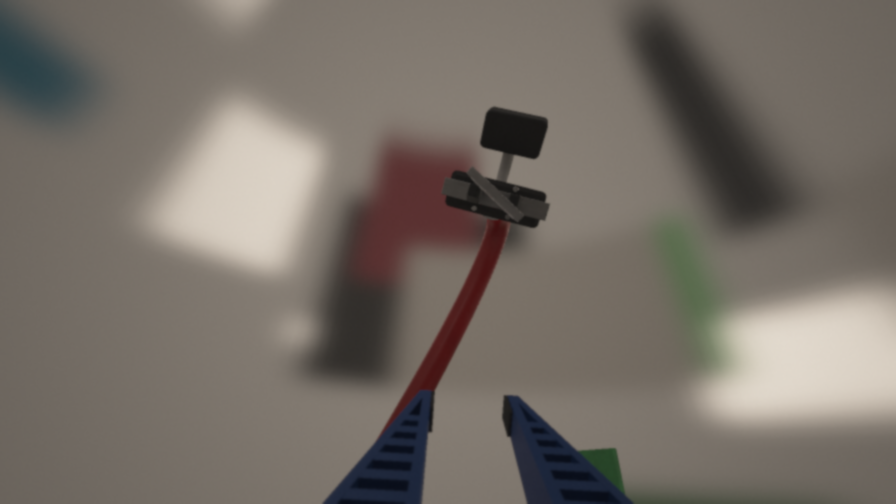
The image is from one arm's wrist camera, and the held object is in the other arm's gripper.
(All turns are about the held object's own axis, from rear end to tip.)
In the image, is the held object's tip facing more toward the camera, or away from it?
Toward
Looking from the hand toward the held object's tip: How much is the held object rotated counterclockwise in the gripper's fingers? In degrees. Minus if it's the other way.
29
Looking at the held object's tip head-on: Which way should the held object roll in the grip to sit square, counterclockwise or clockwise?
Counterclockwise
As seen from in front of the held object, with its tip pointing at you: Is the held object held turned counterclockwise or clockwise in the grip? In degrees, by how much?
Clockwise, 29 degrees
